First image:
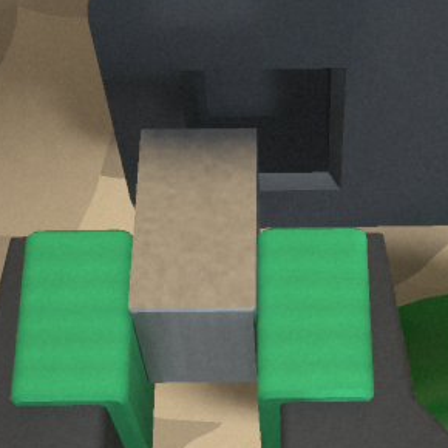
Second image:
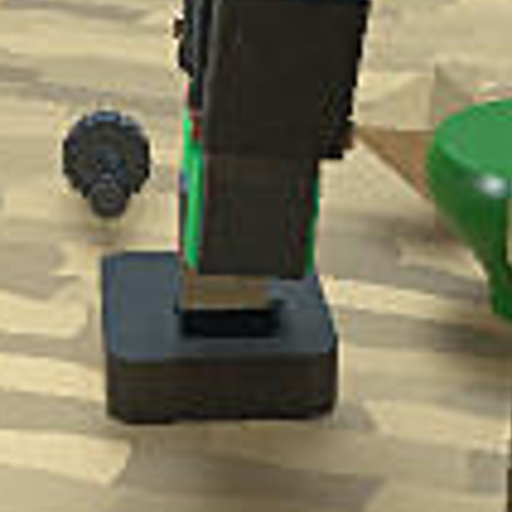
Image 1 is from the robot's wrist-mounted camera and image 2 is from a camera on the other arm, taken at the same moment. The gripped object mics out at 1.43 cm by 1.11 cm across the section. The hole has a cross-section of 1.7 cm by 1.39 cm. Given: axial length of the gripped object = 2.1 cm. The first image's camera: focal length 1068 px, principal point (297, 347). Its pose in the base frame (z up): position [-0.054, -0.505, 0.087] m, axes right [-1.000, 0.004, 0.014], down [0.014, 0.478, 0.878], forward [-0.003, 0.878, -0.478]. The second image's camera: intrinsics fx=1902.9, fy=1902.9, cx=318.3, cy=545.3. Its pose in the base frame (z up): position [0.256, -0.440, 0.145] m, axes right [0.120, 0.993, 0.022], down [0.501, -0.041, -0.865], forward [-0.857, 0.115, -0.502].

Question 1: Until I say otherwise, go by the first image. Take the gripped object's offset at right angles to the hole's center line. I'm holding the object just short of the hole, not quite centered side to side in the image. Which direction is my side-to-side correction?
Rightward.

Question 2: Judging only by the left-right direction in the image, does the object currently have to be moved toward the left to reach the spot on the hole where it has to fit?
No

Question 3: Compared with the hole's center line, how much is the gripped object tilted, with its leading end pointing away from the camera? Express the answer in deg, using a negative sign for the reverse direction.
0

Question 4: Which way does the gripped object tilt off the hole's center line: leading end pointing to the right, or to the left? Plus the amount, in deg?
0 deg

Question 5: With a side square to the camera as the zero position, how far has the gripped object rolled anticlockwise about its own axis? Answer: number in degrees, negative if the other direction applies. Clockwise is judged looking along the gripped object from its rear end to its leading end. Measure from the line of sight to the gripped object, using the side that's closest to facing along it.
5
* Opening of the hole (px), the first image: (265, 134)
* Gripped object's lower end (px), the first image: (204, 172)
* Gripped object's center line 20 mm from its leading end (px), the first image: (198, 343)
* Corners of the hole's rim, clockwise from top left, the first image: (193, 80), (332, 78), (328, 182), (206, 183)
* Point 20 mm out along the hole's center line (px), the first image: (265, 294)
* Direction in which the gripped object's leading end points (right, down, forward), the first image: [-0.01, -0.88, 0.48]
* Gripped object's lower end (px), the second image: (222, 296)
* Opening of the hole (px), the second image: (232, 318)
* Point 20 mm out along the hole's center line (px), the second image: (232, 209)
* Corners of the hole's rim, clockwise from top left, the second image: (181, 304), (276, 301), (284, 333), (186, 335)
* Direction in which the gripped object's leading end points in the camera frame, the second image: [-0.02, 0.86, 0.50]
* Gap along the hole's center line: 6.7 mm
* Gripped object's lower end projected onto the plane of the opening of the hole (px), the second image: (222, 333)
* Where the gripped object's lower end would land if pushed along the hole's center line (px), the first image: (206, 122)
